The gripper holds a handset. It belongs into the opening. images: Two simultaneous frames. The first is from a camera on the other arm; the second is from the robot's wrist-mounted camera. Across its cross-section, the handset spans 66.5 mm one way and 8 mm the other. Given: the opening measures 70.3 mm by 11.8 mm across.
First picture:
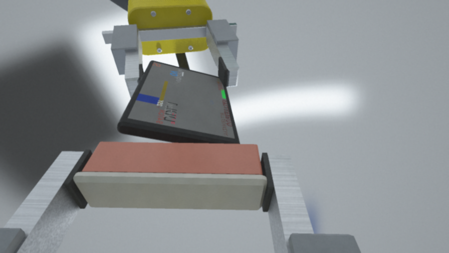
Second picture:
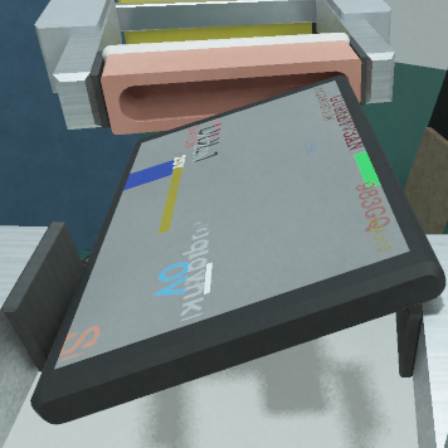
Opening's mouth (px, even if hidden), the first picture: [180, 156]
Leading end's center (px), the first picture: [182, 140]
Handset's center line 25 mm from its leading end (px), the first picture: [184, 115]
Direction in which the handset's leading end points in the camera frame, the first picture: [0.08, 0.57, -0.81]
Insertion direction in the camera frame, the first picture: [-0.01, 0.64, -0.77]
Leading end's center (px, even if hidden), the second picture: [243, 117]
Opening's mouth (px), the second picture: [240, 96]
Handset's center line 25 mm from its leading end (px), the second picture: [243, 152]
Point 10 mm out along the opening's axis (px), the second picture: [243, 109]
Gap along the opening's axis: 9.1 mm
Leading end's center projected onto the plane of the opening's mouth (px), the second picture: [240, 104]
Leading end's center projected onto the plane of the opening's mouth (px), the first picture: [179, 152]
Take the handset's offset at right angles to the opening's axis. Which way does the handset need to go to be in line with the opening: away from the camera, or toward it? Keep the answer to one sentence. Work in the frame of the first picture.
It needs to go away from the camera.
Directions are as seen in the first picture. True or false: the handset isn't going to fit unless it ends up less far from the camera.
False
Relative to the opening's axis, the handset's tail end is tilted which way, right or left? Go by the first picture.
Left
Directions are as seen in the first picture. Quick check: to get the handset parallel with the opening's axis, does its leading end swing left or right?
Left
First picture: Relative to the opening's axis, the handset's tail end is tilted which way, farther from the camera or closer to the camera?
Farther
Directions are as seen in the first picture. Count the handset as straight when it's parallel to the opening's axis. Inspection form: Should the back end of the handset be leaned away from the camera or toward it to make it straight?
The back end should be leaned 6° toward the camera.
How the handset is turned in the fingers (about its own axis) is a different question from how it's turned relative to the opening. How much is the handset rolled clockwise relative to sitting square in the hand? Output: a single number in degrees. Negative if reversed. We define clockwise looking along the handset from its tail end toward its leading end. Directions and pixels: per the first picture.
-17
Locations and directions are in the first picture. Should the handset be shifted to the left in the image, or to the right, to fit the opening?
It should be shifted to the right.
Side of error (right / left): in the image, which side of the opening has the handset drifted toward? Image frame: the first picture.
Left
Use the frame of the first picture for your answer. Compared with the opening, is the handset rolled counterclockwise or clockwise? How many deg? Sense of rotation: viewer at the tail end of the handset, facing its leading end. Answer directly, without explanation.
16° counterclockwise
